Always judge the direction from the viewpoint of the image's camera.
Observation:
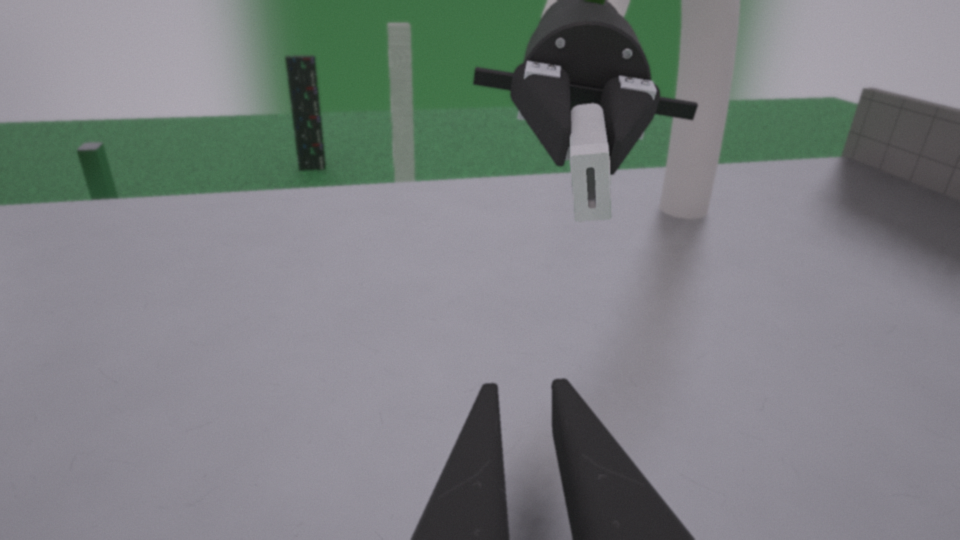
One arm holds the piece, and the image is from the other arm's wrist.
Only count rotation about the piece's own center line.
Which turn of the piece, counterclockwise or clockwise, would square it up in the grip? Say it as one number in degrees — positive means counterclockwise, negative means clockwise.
-16
